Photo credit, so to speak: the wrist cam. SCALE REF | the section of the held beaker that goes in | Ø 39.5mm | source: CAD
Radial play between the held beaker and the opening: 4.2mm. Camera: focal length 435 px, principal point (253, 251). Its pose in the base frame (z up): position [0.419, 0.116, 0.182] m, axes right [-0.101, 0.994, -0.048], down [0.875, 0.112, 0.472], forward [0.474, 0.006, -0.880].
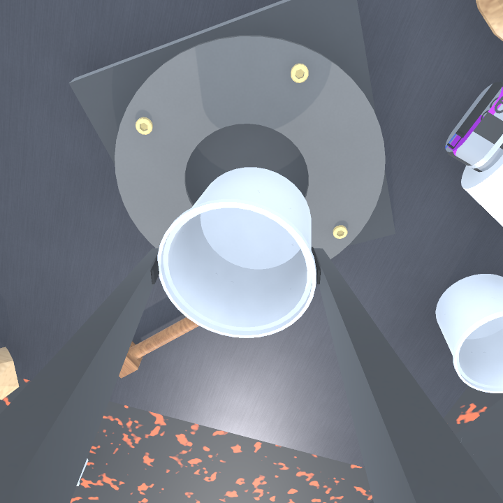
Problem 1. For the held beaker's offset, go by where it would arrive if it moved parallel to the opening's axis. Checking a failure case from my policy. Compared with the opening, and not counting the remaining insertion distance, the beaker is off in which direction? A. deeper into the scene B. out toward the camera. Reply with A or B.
A
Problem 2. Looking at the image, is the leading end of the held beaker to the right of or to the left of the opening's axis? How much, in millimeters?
right, 2.7 mm
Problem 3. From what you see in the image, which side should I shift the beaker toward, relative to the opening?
The left
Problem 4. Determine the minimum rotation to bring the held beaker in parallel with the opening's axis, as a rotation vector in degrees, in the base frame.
[-9, 5, 1]
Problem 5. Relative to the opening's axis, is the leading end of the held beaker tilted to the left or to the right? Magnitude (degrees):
right, 9°
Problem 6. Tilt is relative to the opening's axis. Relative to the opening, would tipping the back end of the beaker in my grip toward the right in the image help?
Yes
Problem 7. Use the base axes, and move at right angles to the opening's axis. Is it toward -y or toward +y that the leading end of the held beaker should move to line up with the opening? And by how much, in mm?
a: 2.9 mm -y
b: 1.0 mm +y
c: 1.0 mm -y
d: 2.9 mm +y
a
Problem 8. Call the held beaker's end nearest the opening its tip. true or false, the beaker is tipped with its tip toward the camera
false
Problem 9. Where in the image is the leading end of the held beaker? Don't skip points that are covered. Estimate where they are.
(253, 222)
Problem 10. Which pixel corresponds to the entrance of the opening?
(246, 184)
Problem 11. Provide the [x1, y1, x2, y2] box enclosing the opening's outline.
[184, 123, 308, 235]
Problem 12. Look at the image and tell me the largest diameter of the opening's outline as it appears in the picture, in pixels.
124 px
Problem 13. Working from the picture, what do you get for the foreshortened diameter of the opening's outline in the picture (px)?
111 px
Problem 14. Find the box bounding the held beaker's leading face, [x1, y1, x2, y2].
[198, 167, 310, 270]
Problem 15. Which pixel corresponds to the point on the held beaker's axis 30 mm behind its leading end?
(237, 268)
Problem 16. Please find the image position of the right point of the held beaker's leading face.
(311, 226)
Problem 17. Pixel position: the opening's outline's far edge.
(246, 235)
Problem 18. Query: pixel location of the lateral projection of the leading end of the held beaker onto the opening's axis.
(245, 216)
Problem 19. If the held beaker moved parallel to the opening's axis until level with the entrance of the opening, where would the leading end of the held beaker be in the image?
(253, 189)
